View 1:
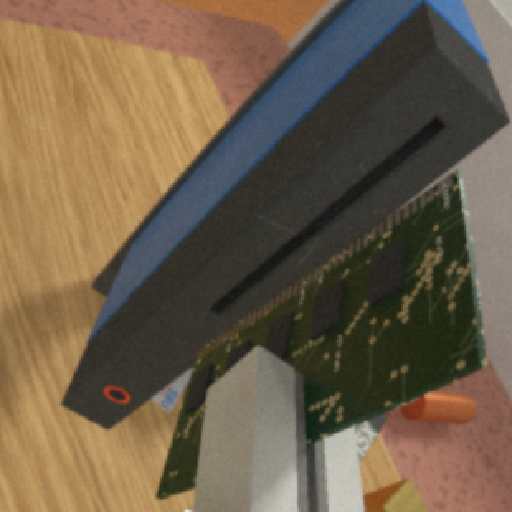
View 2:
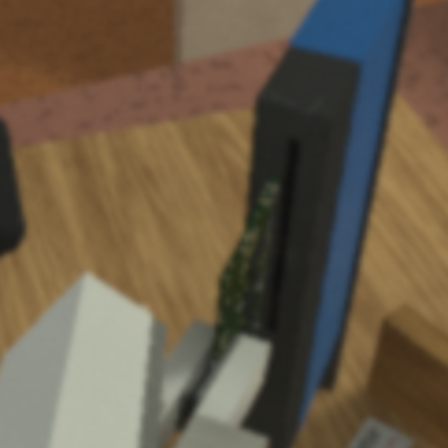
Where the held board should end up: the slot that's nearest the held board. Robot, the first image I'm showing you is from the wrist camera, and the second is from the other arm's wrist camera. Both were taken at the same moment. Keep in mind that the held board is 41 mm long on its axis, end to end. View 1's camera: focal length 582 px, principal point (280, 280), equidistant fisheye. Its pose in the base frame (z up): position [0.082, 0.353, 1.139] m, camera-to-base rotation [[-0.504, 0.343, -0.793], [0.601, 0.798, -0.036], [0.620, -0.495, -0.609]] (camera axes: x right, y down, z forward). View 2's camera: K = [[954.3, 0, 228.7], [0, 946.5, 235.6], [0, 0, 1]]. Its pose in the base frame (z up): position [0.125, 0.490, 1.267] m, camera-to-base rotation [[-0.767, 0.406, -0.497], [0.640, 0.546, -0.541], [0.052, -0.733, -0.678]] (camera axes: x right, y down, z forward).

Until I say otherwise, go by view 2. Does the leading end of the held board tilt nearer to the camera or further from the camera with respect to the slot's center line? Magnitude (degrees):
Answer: 1° nearer
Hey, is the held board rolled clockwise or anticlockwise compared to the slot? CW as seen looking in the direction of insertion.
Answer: Clockwise
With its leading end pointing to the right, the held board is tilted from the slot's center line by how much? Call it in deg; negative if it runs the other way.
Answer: -1
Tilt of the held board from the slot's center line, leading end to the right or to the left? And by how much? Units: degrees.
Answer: 1° left
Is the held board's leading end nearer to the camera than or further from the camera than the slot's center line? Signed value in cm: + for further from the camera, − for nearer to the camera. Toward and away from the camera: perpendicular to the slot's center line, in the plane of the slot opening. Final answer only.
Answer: -0.2
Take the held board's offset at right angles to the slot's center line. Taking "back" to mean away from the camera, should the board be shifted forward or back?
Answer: back
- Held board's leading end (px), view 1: (306, 278)
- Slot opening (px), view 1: (309, 233)
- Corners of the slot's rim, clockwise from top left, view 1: (208, 310), (434, 119), (445, 129), (218, 316)
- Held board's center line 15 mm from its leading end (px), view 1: (297, 334)
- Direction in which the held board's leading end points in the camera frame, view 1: [0.15, -0.71, 0.69]
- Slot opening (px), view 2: (280, 246)
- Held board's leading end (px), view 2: (261, 276)
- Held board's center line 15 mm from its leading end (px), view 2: (244, 312)
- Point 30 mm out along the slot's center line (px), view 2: (248, 311)
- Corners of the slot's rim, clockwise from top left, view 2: (288, 140), (299, 143), (274, 334), (265, 331)
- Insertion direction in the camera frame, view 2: [0.35, -0.62, 0.70]
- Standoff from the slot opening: 1.7 cm
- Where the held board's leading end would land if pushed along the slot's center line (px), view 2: (280, 239)
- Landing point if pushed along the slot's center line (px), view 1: (314, 226)
